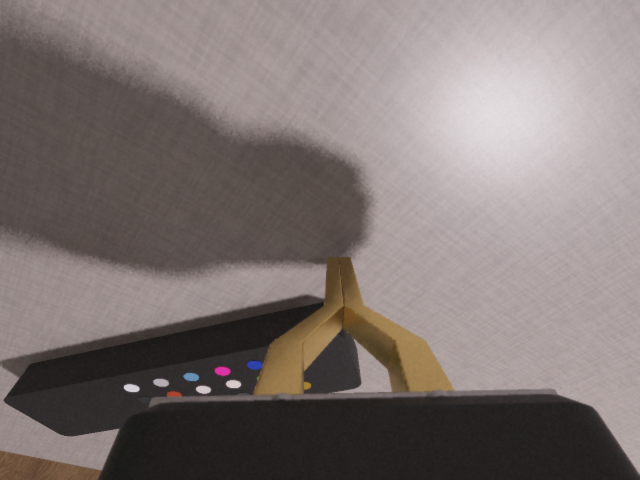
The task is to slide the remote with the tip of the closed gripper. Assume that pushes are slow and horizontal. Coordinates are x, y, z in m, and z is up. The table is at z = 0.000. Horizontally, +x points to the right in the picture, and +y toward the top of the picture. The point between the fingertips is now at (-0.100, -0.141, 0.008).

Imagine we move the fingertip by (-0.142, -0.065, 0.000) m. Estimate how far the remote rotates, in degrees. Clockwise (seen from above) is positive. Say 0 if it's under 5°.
0

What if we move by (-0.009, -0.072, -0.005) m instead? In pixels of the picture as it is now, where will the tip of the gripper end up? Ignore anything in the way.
(316, 361)

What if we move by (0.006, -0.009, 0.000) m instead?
(351, 285)

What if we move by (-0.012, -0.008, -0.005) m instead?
(308, 274)

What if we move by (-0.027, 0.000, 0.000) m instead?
(270, 270)

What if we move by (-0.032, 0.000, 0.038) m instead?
(241, 354)
